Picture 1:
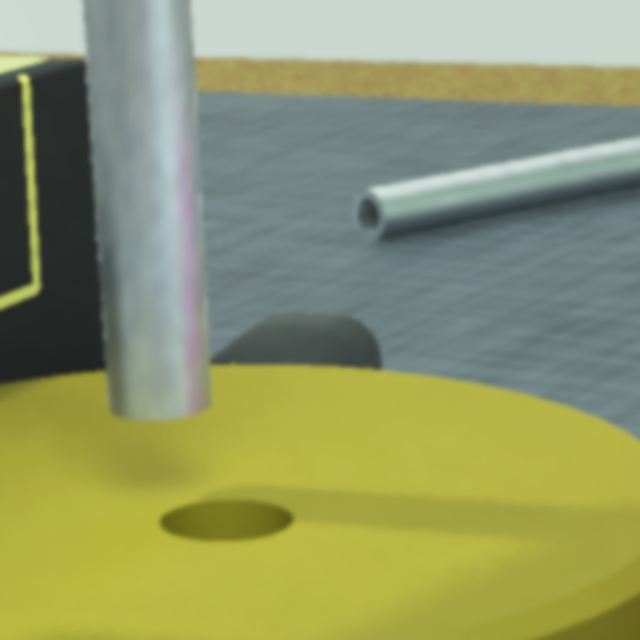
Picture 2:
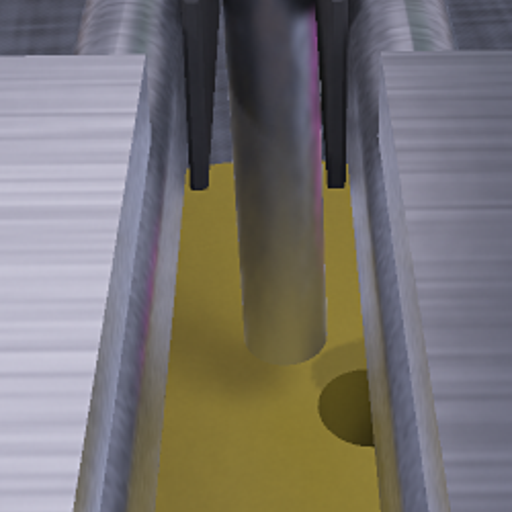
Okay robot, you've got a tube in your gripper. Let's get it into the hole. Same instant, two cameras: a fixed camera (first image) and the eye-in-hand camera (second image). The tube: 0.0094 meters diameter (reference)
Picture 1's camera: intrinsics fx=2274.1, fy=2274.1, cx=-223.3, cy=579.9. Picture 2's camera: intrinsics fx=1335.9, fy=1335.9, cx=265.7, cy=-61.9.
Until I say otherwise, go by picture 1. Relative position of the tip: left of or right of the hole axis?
Left
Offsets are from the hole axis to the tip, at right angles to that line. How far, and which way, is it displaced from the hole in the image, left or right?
5.6 mm left
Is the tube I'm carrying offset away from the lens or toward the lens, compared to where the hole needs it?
It's offset away from the lens.
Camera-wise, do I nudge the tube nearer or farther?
nearer
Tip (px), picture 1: [160, 406]
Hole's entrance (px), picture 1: [226, 520]
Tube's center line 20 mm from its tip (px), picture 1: [147, 191]
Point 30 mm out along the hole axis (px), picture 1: [217, 188]
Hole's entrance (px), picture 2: [369, 406]
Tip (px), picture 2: [285, 335]
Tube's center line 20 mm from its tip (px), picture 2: [278, 191]
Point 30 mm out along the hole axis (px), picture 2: [375, 192]
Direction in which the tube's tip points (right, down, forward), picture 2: [0.04, 0.90, 0.43]
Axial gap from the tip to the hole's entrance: 8.6 mm
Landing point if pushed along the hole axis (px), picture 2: [286, 392]
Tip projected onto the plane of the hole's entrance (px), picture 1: [163, 494]
